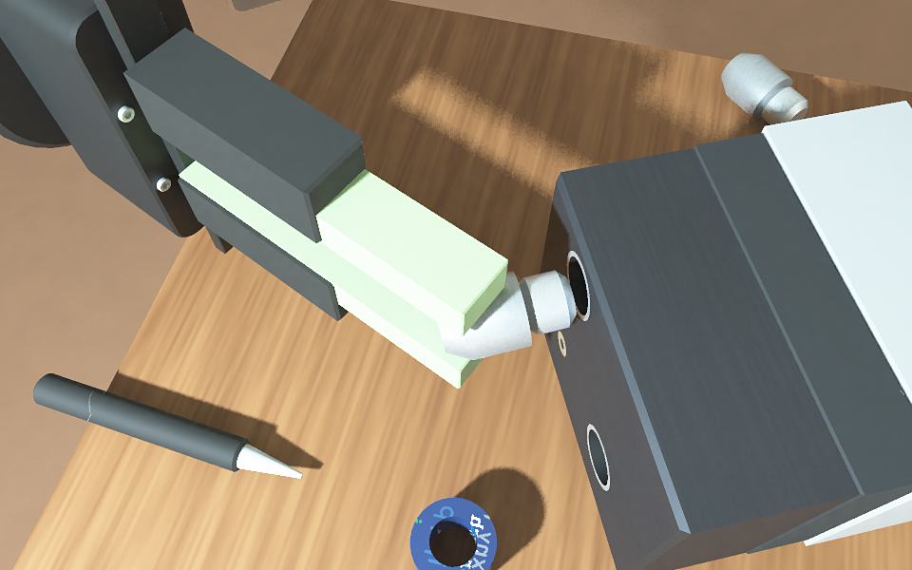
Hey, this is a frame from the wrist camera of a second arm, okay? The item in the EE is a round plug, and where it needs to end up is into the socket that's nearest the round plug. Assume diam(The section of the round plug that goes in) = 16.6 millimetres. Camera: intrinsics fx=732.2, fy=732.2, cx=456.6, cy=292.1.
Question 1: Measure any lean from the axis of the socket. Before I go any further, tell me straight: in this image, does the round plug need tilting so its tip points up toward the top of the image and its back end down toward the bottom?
No

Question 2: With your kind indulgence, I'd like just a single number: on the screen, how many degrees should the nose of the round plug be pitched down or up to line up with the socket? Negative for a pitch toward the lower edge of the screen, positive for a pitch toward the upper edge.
-2.5°

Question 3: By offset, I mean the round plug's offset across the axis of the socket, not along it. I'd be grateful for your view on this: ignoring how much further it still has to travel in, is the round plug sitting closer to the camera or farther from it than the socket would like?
closer

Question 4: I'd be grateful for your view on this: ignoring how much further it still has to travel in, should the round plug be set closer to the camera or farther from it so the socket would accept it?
farther

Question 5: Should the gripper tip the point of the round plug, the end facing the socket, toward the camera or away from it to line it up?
Away from it

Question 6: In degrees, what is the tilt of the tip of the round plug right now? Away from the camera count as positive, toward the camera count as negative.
-4.9°

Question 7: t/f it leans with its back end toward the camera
false

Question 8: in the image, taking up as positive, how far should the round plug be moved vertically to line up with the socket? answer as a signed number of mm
+2.6 mm

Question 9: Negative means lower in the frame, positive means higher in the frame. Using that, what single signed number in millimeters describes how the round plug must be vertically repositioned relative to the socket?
+2.6 mm
